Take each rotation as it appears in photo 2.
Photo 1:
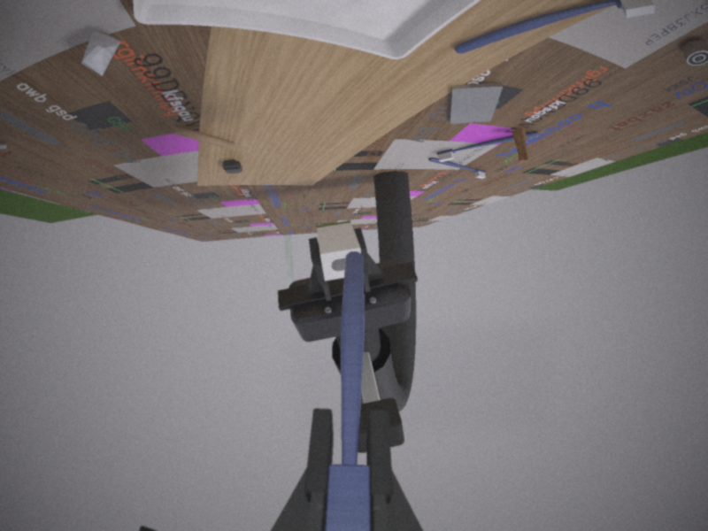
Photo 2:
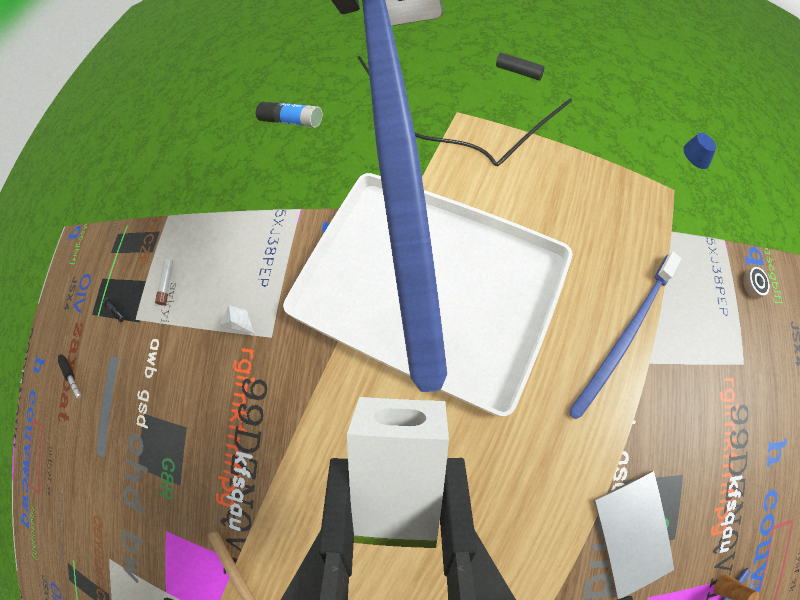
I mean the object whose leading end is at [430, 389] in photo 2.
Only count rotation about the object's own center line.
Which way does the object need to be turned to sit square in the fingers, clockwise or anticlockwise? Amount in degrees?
0°
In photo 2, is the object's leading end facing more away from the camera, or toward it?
Away
